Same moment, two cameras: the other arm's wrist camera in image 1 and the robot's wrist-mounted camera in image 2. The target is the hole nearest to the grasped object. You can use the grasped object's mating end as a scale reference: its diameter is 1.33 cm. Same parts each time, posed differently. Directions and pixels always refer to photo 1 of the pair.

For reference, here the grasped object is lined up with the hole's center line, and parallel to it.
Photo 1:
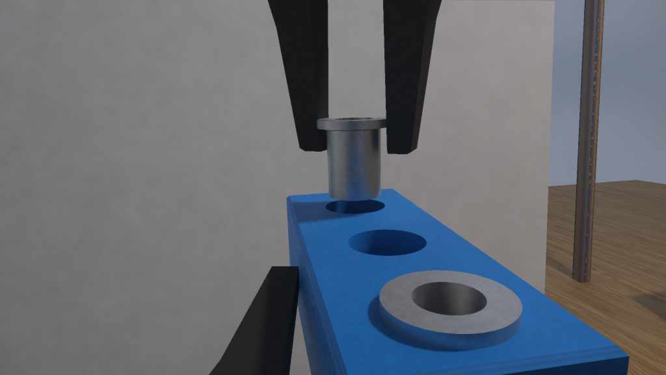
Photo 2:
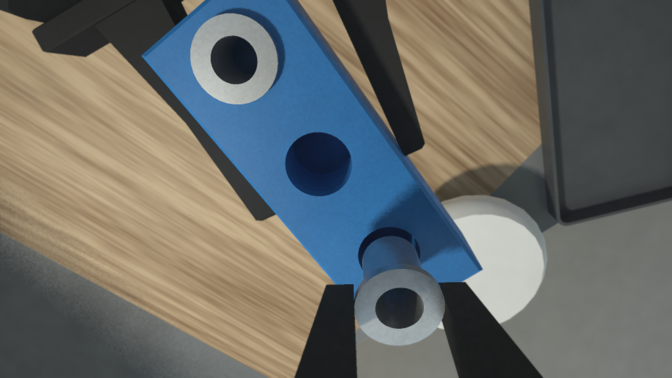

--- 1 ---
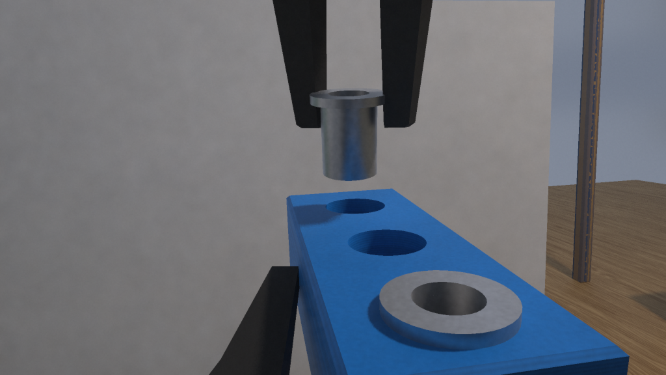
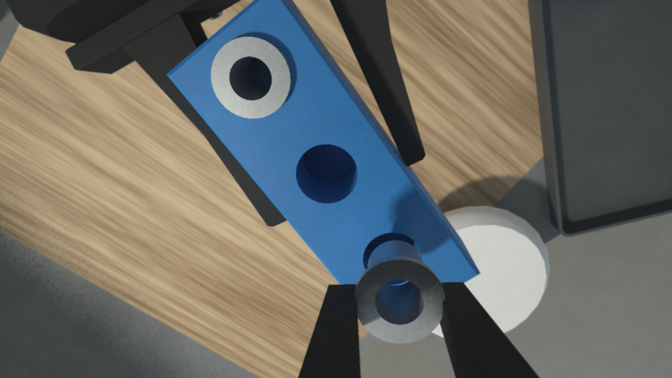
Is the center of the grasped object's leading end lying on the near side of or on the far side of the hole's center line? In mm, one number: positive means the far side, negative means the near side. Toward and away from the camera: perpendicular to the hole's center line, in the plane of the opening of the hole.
-2.5

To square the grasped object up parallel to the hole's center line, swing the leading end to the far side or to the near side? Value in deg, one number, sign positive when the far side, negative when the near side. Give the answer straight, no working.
-8

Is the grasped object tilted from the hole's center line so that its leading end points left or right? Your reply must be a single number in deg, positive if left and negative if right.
0

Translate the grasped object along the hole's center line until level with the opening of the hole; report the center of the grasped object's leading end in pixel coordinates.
[350, 208]

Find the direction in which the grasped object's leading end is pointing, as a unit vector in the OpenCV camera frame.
[0.03, 0.94, 0.35]
